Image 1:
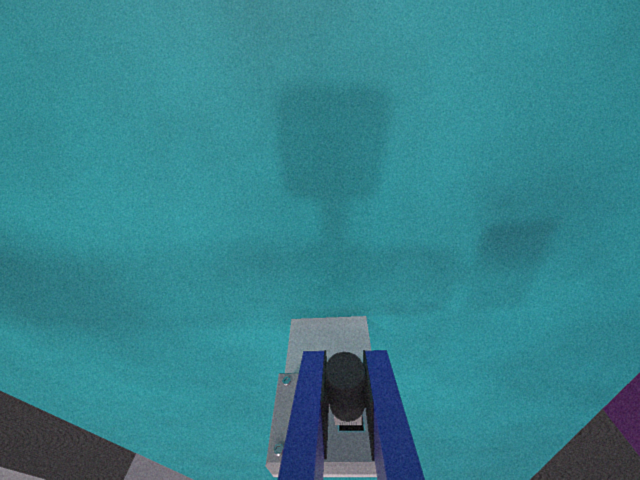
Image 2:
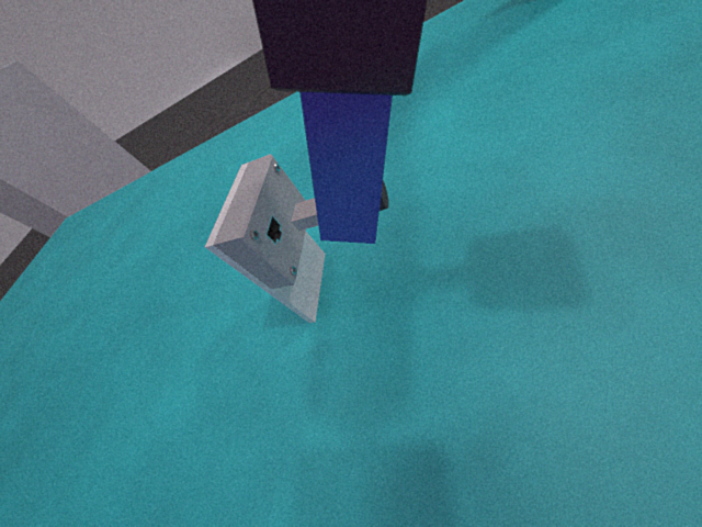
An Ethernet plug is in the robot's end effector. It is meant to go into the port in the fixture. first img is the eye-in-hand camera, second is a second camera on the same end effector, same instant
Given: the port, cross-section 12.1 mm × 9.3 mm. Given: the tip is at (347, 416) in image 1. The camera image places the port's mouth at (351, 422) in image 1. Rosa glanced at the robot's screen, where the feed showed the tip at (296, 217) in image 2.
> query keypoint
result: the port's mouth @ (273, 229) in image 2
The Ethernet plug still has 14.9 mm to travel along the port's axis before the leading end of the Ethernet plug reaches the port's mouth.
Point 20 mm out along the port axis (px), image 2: (308, 220)
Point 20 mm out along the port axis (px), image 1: (350, 405)
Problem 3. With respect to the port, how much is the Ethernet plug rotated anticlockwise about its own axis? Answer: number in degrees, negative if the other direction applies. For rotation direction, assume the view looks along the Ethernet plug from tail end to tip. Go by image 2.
-1
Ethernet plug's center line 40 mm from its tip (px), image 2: (377, 194)
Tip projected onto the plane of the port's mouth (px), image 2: (271, 224)
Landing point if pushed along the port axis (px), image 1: (348, 428)
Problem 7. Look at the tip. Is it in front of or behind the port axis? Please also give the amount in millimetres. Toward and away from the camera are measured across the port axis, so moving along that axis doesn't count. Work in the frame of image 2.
In front, 1 mm
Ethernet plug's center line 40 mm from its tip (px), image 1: (345, 373)
